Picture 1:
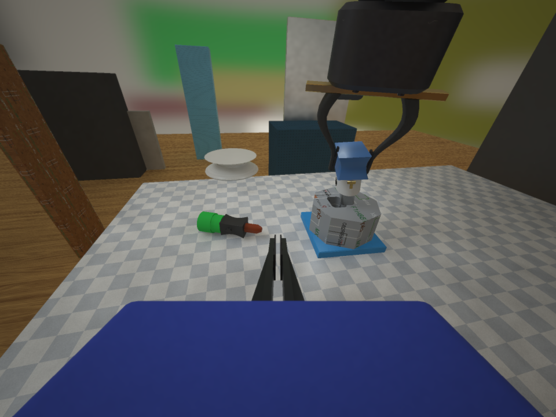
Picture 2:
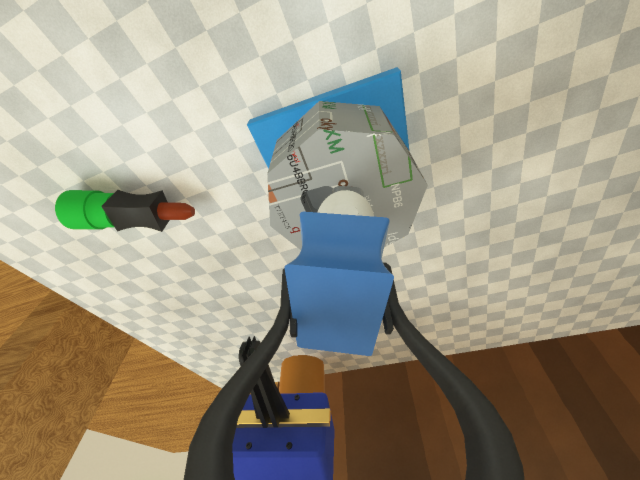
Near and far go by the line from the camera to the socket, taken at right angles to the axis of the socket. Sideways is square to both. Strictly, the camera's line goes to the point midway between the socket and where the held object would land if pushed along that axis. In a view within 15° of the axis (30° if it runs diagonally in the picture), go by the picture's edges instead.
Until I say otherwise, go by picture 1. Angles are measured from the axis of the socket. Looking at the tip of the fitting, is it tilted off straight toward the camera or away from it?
Away
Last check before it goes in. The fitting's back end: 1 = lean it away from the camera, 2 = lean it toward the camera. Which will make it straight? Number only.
1
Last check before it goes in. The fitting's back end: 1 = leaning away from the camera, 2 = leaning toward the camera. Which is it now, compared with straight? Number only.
2
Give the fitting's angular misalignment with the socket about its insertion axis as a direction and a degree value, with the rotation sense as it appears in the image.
clockwise 17 deg
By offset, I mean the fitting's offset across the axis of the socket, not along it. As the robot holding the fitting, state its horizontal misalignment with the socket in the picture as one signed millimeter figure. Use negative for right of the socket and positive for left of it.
-11.0 mm
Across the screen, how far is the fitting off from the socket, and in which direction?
11.0 mm to the right
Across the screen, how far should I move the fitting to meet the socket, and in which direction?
11.0 mm to the left
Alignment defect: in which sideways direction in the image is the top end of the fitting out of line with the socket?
Left
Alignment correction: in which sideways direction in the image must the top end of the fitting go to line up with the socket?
Right
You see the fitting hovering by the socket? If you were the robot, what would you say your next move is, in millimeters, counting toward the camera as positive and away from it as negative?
+6.1 mm
